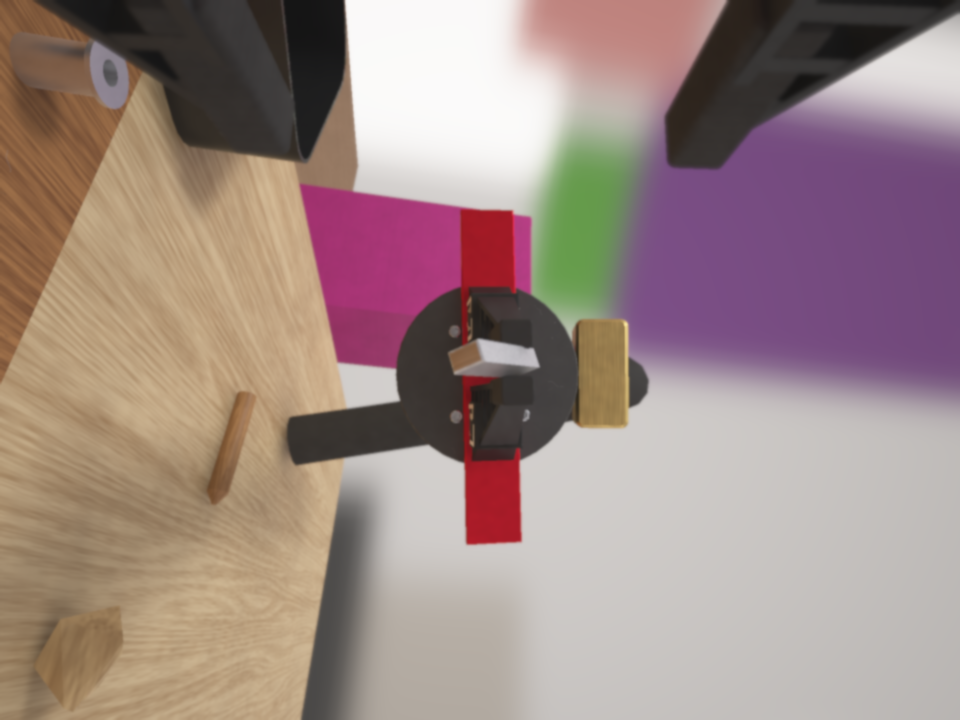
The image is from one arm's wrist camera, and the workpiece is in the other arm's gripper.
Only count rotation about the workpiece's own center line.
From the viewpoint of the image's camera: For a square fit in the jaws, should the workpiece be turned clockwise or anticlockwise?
Clockwise
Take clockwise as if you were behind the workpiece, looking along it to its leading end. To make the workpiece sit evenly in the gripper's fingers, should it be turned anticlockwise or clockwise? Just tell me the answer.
Anticlockwise
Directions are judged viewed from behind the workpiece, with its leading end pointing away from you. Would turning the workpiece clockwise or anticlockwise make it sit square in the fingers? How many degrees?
Anticlockwise, 17.6°
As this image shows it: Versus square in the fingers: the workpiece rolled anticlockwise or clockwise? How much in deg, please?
Anticlockwise, 17.6°
